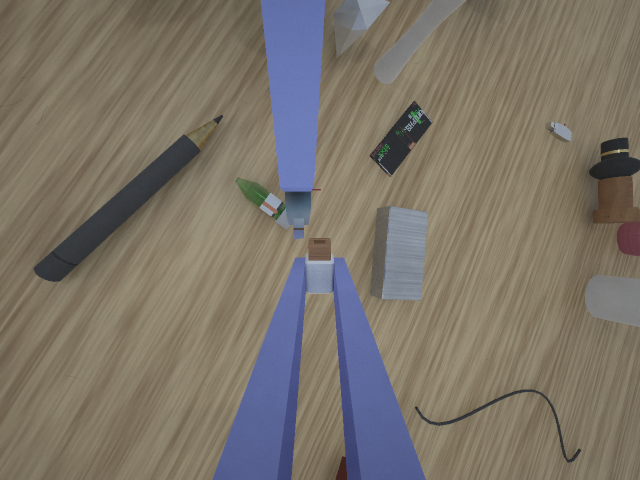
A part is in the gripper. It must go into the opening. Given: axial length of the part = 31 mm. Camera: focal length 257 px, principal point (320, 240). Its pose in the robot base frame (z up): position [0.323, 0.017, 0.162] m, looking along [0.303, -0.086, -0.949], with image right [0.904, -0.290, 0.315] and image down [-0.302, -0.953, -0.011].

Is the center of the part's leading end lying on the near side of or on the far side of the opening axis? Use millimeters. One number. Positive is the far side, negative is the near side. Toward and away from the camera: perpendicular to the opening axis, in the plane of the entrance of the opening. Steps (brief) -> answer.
Tip at (298, 237), opening at (319, 241)
Gap along the axis ≈ 1.4 mm
Pushed straight in, it lands at (299, 240)
Its miss has a component of 1.2 px to the far side
Scale that way ≈ 0.68 px/mm
Offset = 1.2 / 0.68 = 1.8 mm
So: 1.8

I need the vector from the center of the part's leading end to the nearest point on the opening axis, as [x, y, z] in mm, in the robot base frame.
[8.2, -3.1, 4.3]

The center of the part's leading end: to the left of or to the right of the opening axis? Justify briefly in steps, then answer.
Tip at (298, 237), opening at (319, 241)
Gap along the axis ≈ 1.4 mm
Pushed straight in, it lands at (299, 240)
Its miss has a component of 20.6 px left
Scale that way ≈ 2.16 px/mm
Offset = 20.6 / 2.16 = 9.5 mm
So: Left

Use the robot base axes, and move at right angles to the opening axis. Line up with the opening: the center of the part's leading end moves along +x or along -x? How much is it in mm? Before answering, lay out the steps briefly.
Move right ≈ 9.6 mm, along [0.92, -0.28, 0.27]
Move to the far side ≈ -1.8 mm, along [0.34, 0.23, -0.91]
x: 9.6 × 0.92 + -1.8 × 0.34 = 8.2 mm
So: +x, 8.2 mm

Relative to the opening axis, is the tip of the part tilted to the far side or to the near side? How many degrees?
Near side, 8°

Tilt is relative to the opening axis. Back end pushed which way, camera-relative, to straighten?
Toward the camera.

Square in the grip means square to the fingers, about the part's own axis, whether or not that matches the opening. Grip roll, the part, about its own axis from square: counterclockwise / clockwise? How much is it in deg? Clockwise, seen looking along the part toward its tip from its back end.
Can't tell exactly from this view: somewhere between 27° clockwise and 18° counterclockwise. A closer look or another angle would help.

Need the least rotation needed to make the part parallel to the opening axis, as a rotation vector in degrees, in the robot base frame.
[7, -2, 2]

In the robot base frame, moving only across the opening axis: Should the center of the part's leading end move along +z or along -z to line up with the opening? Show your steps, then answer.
Move right ≈ 9.6 mm, along [0.92, -0.28, 0.27]
Move to the far side ≈ -1.8 mm, along [0.34, 0.23, -0.91]
z: 9.6 × 0.27 + -1.8 × -0.91 = 4.2 mm
So: +z

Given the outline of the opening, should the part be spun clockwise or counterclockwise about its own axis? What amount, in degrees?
Hard to tell from this view: probably between 39° clockwise and 6° counterclockwise. A closer look or another angle would help.

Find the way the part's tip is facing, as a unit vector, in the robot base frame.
[-0.24, -0.95, -0.18]
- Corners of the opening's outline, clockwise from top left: (313, 239), (325, 239), (325, 243), (313, 243)
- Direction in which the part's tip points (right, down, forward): [0.00, 0.98, 0.18]
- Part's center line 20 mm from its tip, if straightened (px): (297, 194)
